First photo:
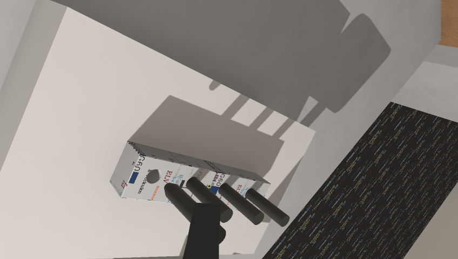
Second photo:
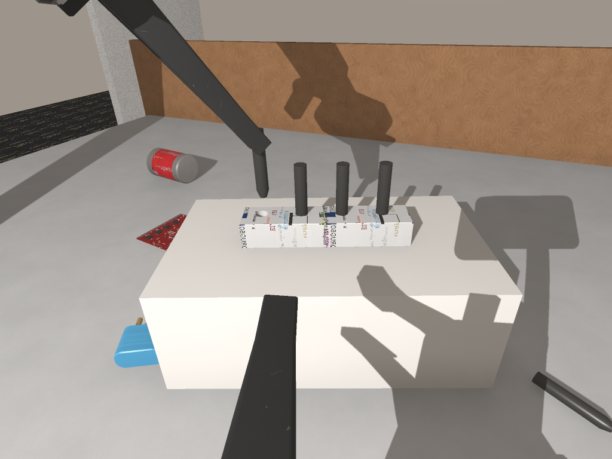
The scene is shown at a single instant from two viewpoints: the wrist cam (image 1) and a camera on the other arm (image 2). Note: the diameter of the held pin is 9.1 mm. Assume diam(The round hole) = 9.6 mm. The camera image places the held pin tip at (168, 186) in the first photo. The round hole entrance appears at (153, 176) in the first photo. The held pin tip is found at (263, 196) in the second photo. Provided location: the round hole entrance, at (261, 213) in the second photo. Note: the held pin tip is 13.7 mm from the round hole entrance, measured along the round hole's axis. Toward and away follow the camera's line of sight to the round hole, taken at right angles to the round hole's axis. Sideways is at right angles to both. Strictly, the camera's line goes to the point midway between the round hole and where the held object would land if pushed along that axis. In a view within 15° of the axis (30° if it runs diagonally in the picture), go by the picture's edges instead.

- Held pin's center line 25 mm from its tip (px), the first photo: (190, 209)
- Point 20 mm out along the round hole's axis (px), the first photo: (169, 193)
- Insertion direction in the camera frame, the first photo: [-0.59, -0.36, 0.72]
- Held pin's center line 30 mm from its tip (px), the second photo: (259, 157)
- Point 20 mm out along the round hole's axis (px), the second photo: (259, 189)
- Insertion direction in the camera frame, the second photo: [0.02, 0.86, 0.51]
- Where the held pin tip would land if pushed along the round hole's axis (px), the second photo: (264, 213)
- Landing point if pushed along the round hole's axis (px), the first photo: (157, 175)
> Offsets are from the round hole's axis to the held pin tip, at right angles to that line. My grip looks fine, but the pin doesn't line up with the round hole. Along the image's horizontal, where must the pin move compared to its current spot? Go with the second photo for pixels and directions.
To the left of it.
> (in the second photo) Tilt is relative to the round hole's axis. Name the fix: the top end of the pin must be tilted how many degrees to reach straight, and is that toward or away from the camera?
2 degrees toward the camera
